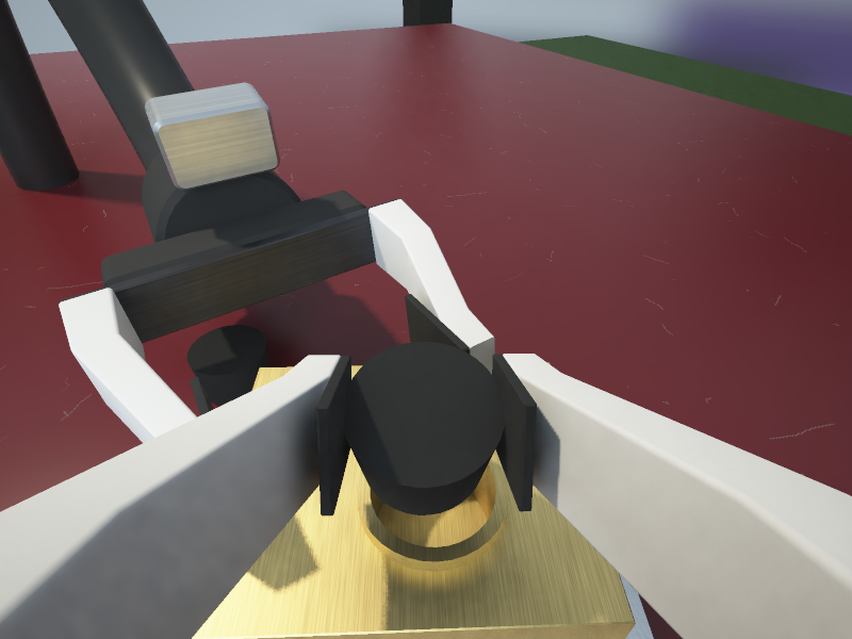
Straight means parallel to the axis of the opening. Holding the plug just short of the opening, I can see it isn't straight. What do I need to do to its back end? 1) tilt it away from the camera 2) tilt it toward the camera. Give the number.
1
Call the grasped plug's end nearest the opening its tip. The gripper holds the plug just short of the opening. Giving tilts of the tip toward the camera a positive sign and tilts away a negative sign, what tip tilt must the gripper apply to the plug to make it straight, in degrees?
+12°
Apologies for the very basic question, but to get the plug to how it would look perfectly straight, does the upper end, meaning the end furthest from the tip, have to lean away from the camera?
Yes
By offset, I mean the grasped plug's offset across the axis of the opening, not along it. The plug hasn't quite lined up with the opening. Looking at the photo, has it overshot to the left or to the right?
It has overshot to the left.
